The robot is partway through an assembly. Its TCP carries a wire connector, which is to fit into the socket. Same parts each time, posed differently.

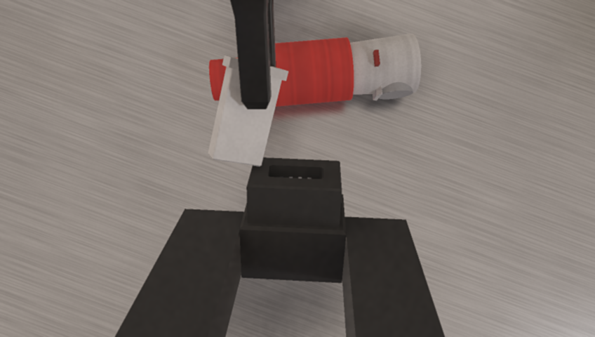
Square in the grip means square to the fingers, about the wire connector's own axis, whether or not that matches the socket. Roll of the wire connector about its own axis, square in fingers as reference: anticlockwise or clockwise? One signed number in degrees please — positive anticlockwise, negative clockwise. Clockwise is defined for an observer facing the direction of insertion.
22
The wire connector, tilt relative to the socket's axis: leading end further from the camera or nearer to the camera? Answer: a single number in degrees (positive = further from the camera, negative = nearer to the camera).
-15
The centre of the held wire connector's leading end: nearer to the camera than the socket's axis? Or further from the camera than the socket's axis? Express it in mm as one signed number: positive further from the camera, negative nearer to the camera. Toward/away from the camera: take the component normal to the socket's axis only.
2
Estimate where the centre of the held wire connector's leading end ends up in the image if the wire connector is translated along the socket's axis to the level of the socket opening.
(234, 168)

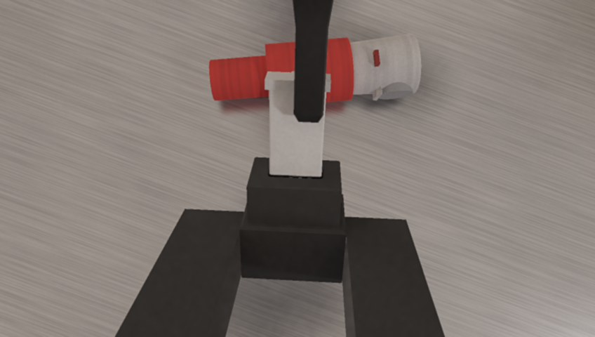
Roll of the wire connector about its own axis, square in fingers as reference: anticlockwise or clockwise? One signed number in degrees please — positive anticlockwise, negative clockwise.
0
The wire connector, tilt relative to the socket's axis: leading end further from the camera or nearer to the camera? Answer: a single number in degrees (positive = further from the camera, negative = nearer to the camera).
0
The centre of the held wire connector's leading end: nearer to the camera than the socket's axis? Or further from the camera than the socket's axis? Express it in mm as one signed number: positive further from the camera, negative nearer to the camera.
0
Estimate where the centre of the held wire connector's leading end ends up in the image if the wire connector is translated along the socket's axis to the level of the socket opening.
(295, 171)

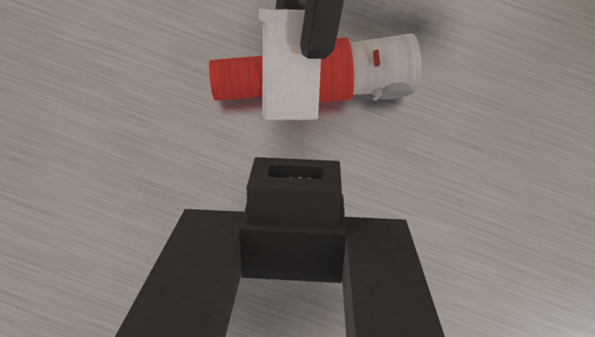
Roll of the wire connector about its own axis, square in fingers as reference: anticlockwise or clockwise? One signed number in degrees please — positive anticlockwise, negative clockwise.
-19
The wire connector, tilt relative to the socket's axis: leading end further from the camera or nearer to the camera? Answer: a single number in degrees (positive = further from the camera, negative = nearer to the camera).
-8
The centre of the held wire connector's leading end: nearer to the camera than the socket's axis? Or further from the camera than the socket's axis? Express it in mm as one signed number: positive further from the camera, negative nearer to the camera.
1
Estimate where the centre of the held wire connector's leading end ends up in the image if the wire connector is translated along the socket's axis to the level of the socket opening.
(288, 168)

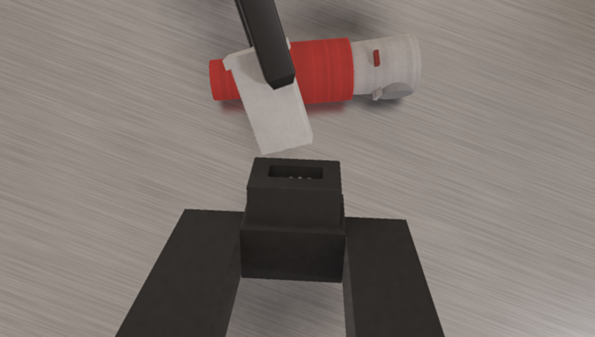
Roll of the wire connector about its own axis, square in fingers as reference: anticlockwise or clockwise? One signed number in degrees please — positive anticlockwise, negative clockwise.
-17
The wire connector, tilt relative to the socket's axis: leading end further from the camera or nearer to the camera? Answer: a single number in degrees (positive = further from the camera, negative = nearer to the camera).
-4
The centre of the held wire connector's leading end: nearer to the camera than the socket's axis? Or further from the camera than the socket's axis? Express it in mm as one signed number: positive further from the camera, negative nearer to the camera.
0
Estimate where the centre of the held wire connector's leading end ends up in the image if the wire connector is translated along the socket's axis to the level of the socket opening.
(287, 171)

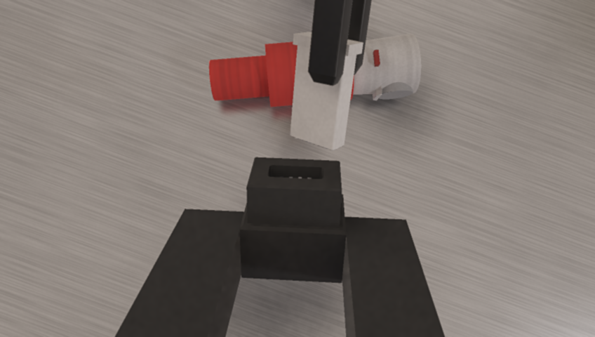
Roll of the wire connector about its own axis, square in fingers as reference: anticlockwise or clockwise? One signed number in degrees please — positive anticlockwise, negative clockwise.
-10
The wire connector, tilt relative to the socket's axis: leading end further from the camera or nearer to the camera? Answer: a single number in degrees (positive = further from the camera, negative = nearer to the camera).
-4
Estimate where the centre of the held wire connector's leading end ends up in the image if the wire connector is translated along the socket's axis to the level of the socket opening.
(315, 172)
